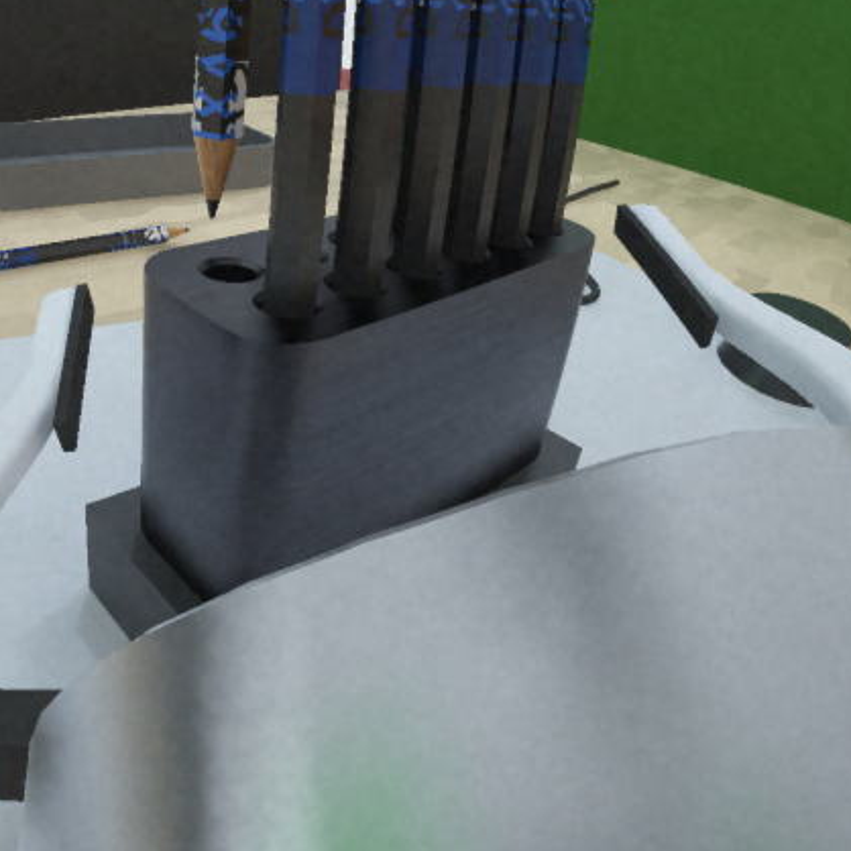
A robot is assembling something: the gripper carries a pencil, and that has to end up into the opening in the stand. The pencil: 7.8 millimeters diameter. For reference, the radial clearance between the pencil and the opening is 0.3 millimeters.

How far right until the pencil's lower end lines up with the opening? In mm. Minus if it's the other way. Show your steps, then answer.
Lower end at x=211, y=218, opening at x=231, y=269
Gap along the axis ≈ 8.8 mm
Pushed straight in, it lands at x=208, y=273
Its miss has a component of 22.0 px left
Scale that way ≈ 6.6 px/mm
Offset = 22.0 / 6.6 = 3.3 mm
So: 3.3
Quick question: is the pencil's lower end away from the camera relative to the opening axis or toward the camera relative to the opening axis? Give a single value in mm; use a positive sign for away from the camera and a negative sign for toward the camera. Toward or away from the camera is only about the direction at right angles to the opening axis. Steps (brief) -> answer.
Lower end at x=211, y=218, opening at x=231, y=269
Gap along the axis ≈ 8.8 mm
Pushed straight in, it lands at x=208, y=273
Its miss has a component of 5.7 px toward the camera
Scale that way ≈ 2.56 px/mm
Offset = 5.7 / 2.56 = 2.2 mm
So: -2.2
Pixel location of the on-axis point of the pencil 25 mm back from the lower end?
x=222, y=47
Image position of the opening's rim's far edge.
x=231, y=259
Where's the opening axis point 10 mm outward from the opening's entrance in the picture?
x=235, y=207
